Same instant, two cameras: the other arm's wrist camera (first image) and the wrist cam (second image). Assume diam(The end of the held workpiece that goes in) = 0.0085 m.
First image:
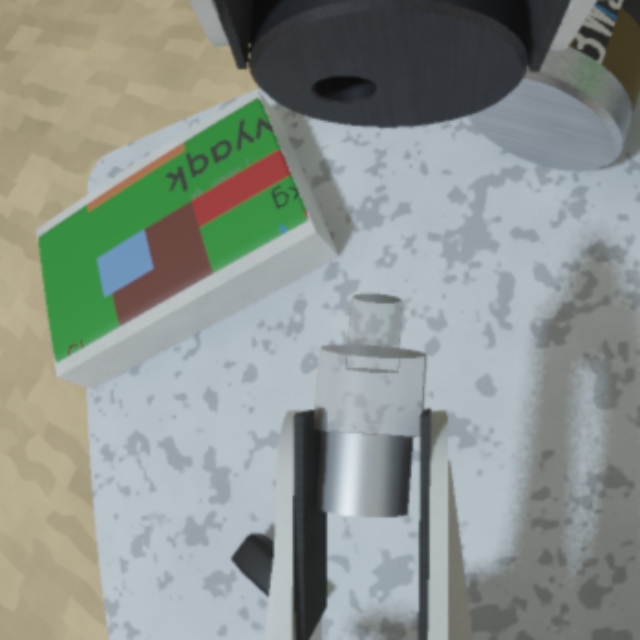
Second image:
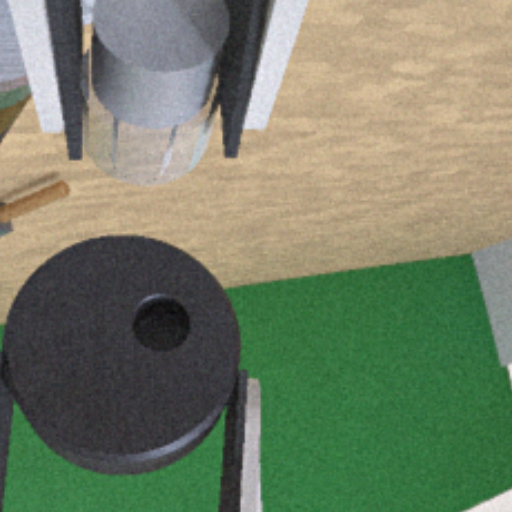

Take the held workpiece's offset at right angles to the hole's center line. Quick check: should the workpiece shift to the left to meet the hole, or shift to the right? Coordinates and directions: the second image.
It should shift to the right.
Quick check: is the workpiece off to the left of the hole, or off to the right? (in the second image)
It's off to the left.
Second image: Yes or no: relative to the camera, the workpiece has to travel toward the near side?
Yes
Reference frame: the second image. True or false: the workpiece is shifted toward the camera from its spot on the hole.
False
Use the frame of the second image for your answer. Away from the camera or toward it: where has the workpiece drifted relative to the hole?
Away from it
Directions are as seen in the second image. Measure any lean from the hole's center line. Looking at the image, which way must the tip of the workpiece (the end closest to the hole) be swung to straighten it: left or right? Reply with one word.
right
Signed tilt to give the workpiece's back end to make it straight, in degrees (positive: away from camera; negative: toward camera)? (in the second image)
+4°
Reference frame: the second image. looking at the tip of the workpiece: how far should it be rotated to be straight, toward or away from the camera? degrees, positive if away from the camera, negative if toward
-4°
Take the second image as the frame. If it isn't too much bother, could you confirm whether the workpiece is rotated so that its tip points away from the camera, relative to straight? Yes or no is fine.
Yes
